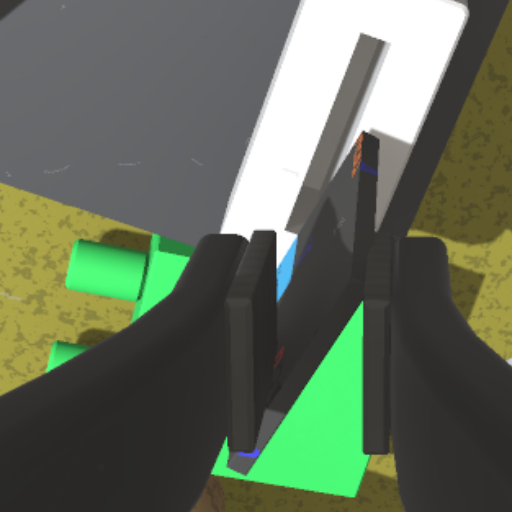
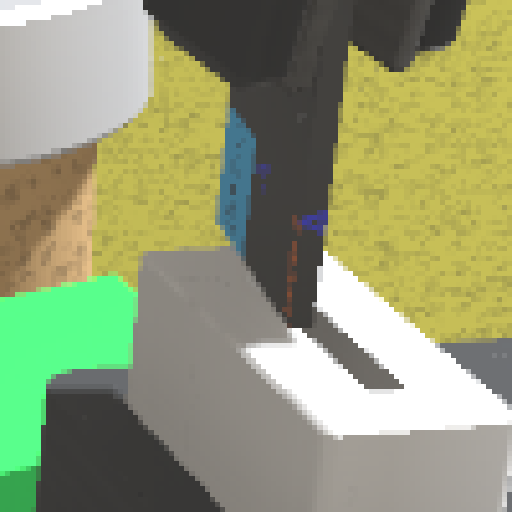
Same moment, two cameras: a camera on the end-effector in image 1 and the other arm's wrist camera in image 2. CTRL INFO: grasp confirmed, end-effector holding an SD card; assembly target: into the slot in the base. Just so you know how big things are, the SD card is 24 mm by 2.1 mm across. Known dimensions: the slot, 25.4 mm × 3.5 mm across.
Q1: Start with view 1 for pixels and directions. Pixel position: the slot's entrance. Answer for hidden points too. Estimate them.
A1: x=335, y=140

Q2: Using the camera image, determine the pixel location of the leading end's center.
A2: x=318, y=218

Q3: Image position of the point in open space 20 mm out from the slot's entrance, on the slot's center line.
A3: x=325, y=224

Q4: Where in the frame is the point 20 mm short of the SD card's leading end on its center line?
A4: x=305, y=311

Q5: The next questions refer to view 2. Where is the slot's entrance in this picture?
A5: x=320, y=329

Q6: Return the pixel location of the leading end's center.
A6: x=262, y=274

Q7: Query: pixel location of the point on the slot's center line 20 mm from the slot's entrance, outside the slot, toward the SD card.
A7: x=351, y=91

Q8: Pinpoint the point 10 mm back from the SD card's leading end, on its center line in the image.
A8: x=276, y=159

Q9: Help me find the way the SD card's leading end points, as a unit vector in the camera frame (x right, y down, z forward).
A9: [-0.05, 0.90, 0.44]

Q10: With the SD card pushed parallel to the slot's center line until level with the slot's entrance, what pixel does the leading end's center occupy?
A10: x=260, y=288

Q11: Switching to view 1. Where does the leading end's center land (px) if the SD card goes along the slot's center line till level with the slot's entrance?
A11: x=319, y=213

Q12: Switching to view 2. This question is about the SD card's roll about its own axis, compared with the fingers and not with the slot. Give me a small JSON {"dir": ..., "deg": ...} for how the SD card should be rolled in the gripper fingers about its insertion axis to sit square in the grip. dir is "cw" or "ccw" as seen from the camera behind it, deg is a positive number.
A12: {"dir": "ccw", "deg": 29.6}

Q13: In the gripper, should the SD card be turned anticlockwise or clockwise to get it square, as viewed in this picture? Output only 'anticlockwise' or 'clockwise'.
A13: anticlockwise

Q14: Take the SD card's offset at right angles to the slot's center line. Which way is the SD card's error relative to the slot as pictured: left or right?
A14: Left

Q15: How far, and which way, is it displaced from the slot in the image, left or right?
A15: 5.2 mm left

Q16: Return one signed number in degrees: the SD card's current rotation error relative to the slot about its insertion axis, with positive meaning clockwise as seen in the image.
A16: 9.3

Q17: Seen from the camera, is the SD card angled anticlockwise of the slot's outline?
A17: No

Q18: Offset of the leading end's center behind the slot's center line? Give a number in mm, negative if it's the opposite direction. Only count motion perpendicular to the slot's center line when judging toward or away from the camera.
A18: 7.6

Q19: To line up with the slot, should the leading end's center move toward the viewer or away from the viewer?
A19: toward

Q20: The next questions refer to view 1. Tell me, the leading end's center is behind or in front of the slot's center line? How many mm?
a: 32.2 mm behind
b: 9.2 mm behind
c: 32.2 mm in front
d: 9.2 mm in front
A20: b

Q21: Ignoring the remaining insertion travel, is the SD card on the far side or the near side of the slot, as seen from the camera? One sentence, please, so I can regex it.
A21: It is on the far side.
